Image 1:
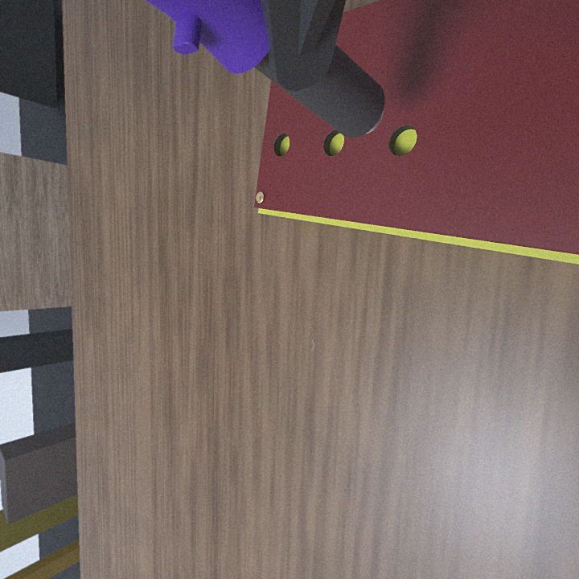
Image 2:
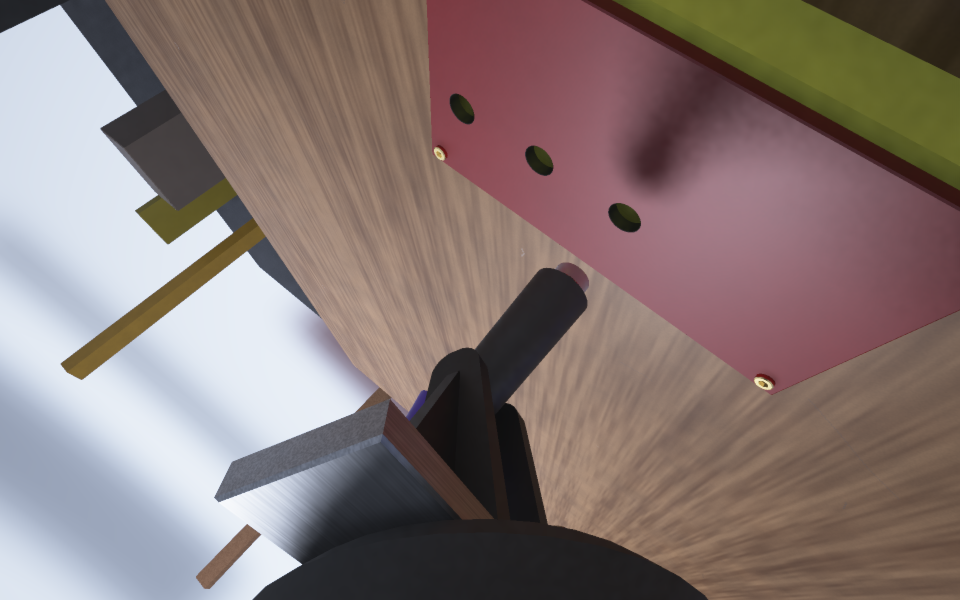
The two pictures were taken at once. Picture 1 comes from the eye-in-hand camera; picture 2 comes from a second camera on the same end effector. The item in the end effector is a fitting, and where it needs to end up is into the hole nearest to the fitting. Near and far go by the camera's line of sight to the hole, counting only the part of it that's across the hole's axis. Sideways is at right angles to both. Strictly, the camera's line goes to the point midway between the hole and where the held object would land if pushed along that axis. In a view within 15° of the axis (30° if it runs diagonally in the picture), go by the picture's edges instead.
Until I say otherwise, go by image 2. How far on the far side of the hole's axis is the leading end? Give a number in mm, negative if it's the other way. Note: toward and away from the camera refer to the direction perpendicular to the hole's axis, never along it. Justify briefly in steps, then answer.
Image 2: leading end at (573, 276), hole at (624, 218)
Image 1: leading end at (368, 117), hole at (402, 140)
Let g be the gap along the axis, d the offset away from image 2's camera, and s the offset to the right in image 2
s ≈ 0.0 mm
In image 2 it looks 20.2 mm out along the axis: 0.78 g + 0.63 d = 20.2
In image 1 it looks 0.0 mm across the axis (down is positive): 0.93 d - 0.36 s = 0.0
Solving: g = 25.9 mm, d = 0.0 mm
Answer: 0.0

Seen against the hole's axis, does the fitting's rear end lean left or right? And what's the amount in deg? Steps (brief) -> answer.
Leading end at (573, 276)
30 mm back along its center line: (508, 353)
If it were straight, that would be at (505, 353)
The difference has a component of 2.2 px right
At about 4.0 px/mm, that's 2.2 / 4.0 = 0.6 mm
Its rear end leans asin(0.6 / 30) = 1° that way, so its leading end points left
Answer: 1° right

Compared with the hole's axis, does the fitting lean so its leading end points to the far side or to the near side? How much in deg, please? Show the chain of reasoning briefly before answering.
If it were straight, the fitting would be seen about 59° from end-on
It's seen about 56° from end-on
Its rear end leans 59 - 56 = 3° to the near side, so its leading end points to the far side
Answer: 3° to the far side

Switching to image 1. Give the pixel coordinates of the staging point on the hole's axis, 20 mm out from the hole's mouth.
(377, 123)

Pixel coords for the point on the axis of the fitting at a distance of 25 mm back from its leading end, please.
(324, 80)

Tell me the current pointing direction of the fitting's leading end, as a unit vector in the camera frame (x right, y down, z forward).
[0.65, -0.02, 0.76]

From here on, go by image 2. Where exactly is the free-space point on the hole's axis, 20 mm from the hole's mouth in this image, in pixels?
(586, 261)

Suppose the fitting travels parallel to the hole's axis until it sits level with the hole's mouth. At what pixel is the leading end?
(624, 218)

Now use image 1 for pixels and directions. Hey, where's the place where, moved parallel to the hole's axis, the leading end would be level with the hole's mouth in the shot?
(402, 140)

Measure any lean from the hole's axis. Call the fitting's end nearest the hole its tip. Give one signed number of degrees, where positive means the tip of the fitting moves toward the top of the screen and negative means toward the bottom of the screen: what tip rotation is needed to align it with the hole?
3
